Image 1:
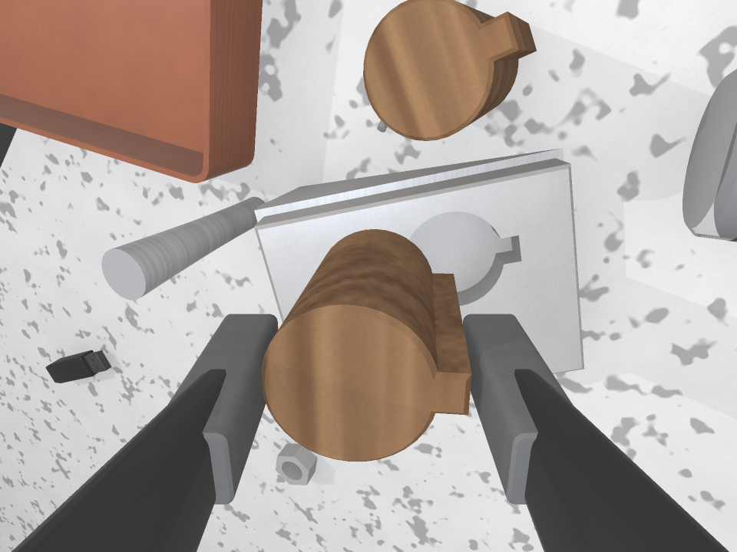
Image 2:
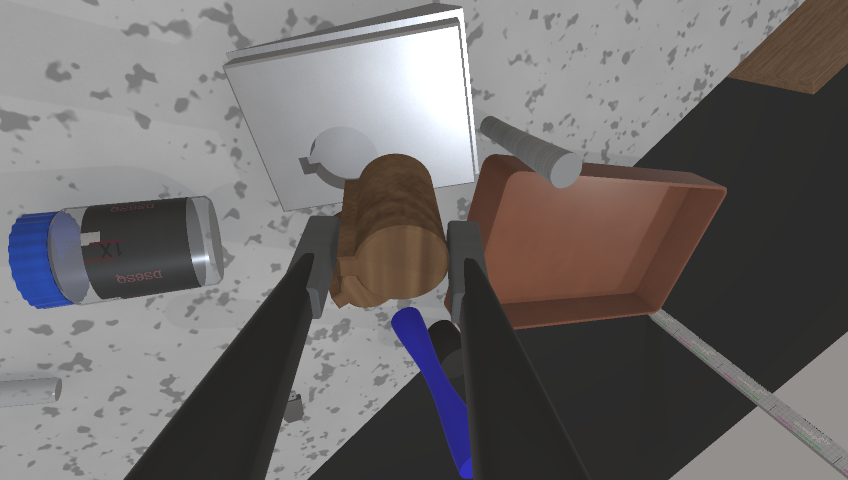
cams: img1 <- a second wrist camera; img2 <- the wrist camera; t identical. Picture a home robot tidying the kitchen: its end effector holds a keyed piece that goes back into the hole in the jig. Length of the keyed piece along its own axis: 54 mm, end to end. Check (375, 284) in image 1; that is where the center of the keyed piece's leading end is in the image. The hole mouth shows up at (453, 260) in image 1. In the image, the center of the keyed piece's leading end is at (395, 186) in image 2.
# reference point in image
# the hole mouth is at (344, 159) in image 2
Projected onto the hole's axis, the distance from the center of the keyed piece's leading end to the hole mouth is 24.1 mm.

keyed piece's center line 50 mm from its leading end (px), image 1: (351, 378)
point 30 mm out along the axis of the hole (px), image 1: (469, 295)
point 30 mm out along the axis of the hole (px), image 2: (335, 190)
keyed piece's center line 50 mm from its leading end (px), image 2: (401, 258)
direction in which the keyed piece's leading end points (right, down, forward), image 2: [-0.10, -0.59, 0.80]
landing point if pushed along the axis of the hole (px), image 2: (397, 162)
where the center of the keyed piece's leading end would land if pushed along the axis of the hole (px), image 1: (376, 257)

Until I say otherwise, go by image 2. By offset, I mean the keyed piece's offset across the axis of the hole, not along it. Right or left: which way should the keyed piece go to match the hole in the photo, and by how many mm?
Left, 24.8 mm

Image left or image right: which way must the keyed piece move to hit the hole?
Image left

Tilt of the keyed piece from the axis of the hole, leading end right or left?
left

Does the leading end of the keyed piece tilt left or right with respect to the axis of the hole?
left

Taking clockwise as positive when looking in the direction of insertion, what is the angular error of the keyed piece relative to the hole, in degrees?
12°

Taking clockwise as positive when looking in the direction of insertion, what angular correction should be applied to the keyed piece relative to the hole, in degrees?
-12°
